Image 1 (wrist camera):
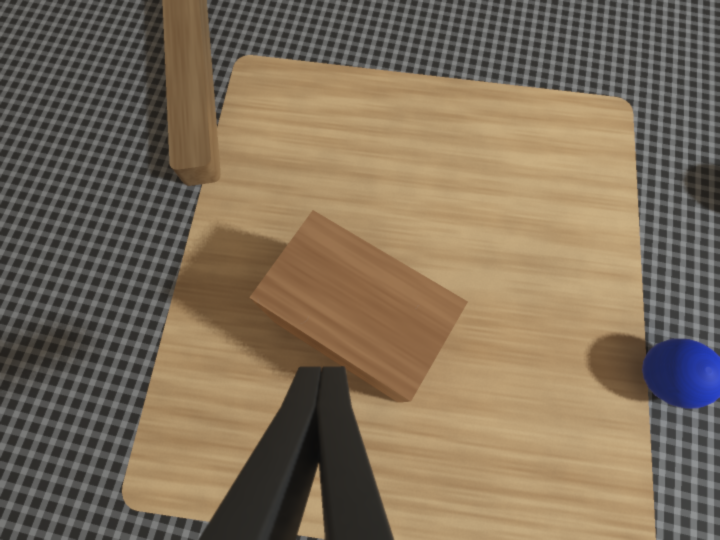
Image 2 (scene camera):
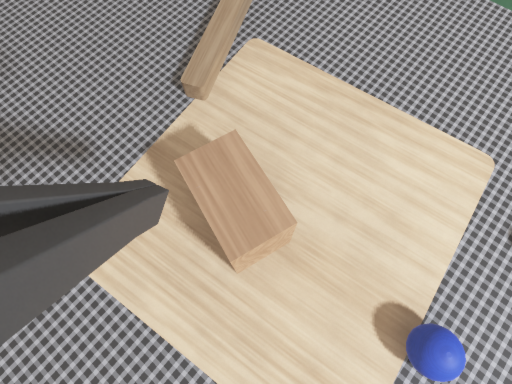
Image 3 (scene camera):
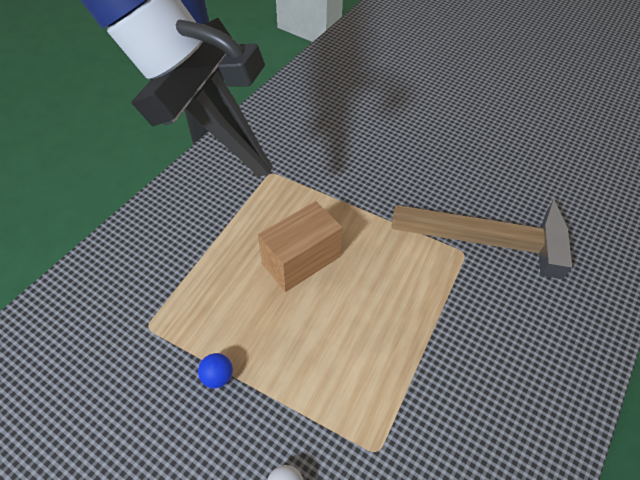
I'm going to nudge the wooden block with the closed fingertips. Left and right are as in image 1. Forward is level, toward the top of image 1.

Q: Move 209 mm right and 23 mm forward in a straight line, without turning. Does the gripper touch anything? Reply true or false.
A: false
